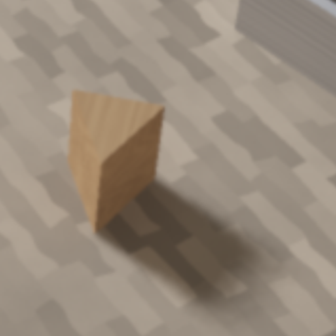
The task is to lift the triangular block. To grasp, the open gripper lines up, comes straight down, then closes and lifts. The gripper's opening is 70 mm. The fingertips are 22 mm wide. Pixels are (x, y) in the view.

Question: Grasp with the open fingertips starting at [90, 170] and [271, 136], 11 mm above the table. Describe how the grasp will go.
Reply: A finger hits the triangular block on the way in.
